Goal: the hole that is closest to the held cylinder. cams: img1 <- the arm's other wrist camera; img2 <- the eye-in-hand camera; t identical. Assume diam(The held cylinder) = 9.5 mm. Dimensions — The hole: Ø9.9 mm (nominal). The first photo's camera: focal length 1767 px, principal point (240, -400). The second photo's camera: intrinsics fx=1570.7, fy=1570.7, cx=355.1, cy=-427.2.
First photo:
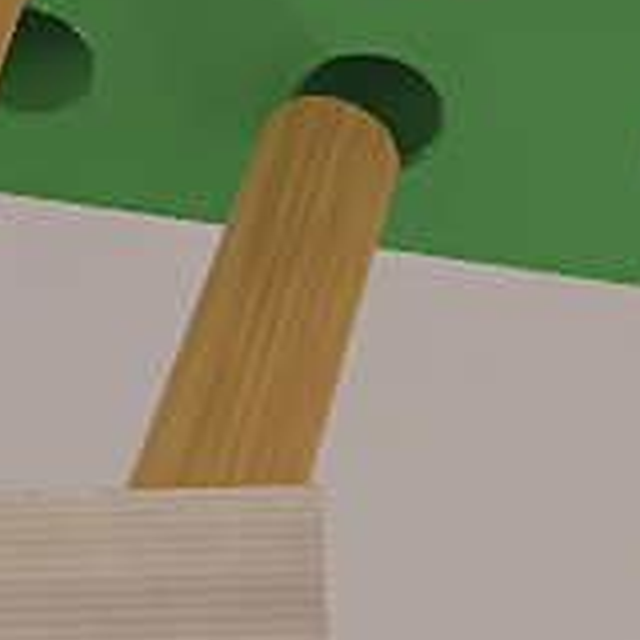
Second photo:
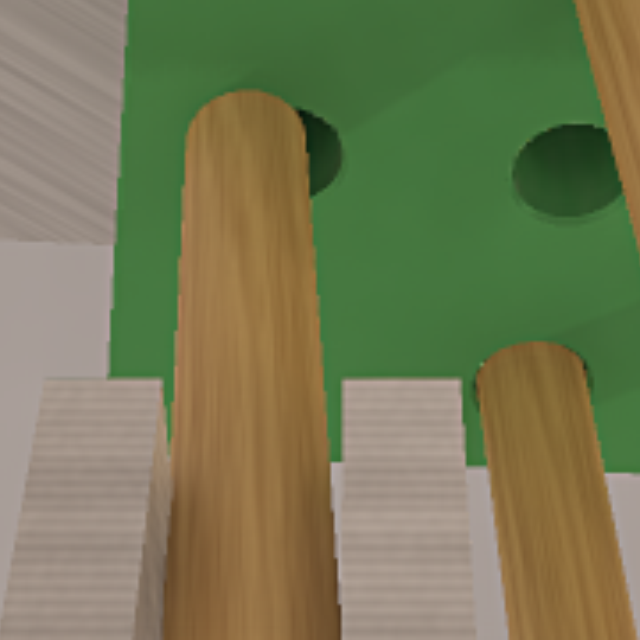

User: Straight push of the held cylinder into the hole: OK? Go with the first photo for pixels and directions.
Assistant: Not yet. Tilt the held cylinder's tail end 8 degrees right, pivoting on its tip. Shift the held cylinder 2 mm right and 3 mm to the near side. Then guide it straight in.
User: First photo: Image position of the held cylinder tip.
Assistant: (329, 151)
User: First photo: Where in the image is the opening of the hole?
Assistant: (368, 113)
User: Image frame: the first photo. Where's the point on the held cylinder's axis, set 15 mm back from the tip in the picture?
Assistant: (273, 321)
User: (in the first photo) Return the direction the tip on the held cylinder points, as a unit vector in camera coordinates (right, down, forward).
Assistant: [0.27, -0.42, 0.86]
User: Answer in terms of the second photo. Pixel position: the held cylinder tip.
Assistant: (246, 143)
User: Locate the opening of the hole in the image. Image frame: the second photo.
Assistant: (282, 160)
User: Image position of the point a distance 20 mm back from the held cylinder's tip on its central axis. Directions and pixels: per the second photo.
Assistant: (248, 320)
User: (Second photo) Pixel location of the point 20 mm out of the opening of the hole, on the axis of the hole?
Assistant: (280, 370)
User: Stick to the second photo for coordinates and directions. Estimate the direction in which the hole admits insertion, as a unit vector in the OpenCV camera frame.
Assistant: [-0.04, -0.38, 0.92]
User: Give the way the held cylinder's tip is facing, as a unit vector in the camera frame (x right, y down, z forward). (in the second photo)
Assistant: [-0.07, -0.24, 0.97]
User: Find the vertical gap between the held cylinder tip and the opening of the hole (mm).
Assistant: 1
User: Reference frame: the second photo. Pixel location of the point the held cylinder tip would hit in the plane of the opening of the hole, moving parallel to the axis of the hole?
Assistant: (246, 135)
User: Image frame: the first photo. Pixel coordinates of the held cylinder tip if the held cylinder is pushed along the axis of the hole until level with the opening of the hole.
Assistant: (330, 141)
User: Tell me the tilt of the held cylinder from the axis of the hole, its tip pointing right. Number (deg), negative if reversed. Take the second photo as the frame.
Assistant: -2
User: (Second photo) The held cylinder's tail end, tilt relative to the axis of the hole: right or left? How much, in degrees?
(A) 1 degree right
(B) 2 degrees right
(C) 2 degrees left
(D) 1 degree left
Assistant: B
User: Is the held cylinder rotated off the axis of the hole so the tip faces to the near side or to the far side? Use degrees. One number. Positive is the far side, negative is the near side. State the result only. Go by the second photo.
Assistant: 8
